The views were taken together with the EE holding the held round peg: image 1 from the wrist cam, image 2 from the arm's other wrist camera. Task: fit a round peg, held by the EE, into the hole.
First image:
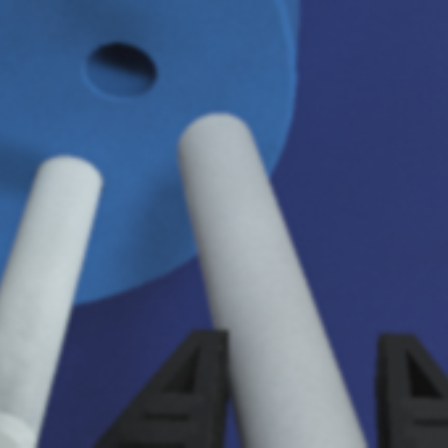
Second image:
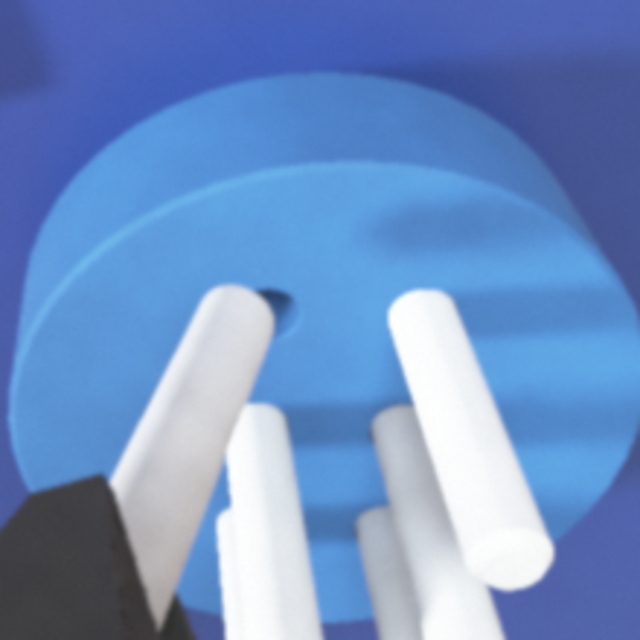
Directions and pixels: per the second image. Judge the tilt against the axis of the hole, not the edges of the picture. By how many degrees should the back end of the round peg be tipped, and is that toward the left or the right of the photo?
19°, toward the right.
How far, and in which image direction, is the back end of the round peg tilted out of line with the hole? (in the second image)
19° to the left
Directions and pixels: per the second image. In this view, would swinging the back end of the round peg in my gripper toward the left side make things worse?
Yes
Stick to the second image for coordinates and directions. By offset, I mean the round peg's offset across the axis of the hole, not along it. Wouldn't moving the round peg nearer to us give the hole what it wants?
No
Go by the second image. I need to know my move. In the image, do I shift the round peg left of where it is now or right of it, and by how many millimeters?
Right of it, 4.1 mm
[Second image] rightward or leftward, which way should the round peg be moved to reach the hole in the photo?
rightward
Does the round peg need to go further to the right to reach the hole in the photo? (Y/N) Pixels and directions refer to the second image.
Y
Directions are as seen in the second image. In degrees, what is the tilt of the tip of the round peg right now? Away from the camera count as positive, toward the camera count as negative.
+10°
